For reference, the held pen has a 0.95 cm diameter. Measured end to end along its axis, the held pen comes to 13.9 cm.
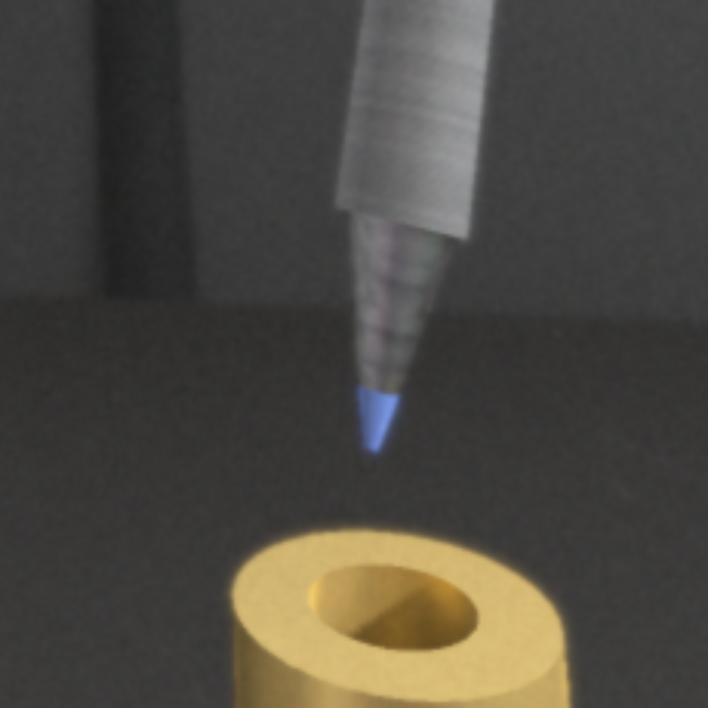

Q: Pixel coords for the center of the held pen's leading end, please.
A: (370, 448)
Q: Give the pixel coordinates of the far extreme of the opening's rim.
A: (390, 565)
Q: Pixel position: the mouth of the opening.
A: (392, 604)
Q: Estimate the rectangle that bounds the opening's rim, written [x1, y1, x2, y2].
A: [308, 564, 478, 650]
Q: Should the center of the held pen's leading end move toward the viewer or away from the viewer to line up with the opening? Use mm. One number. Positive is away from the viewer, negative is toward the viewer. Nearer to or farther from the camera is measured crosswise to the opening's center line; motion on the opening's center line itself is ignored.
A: -1.1
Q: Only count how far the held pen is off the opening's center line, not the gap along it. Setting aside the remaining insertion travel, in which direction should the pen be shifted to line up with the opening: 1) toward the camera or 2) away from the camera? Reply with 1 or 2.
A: 1
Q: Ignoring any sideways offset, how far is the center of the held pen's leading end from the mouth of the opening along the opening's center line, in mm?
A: 8.9 mm
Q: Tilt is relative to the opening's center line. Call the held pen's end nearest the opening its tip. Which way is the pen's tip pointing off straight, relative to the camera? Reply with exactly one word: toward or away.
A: toward
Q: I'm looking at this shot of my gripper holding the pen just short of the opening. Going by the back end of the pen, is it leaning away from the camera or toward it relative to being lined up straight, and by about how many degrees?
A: Away from the camera, 10.3°
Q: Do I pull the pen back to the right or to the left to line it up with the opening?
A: right
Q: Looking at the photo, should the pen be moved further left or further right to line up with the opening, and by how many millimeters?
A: Further right, 0.9 mm
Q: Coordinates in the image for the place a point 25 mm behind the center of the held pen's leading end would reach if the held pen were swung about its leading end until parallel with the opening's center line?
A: (353, 72)
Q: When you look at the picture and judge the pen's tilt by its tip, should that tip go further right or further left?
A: The tip should go further right.
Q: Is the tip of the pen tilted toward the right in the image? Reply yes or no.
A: no
